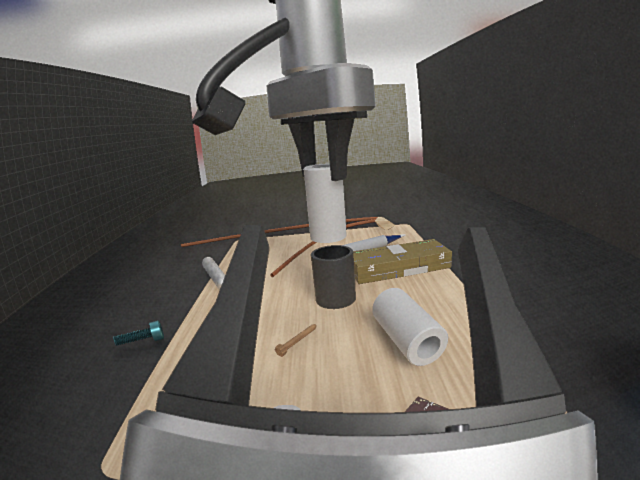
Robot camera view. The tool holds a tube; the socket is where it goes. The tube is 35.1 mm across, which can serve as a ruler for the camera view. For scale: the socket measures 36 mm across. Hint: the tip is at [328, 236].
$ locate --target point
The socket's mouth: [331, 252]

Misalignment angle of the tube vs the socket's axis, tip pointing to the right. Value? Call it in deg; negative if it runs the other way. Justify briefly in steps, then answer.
Tip at [328, 236]
50 mm back along its center line: [324, 185]
If it were straight, that would be at [323, 185]
The difference has a component of 0.6 px to the right
At about 1.08 px/mm, that's 0.6 / 1.08 = 0.6 mm
Its top leans asin(0.6 / 50) = 1° that way, so its tip points to the left
=> -1
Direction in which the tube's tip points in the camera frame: [0.09, 0.95, 0.32]
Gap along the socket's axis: 17.1 mm
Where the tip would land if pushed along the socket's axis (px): [329, 252]
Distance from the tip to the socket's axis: 2.3 mm
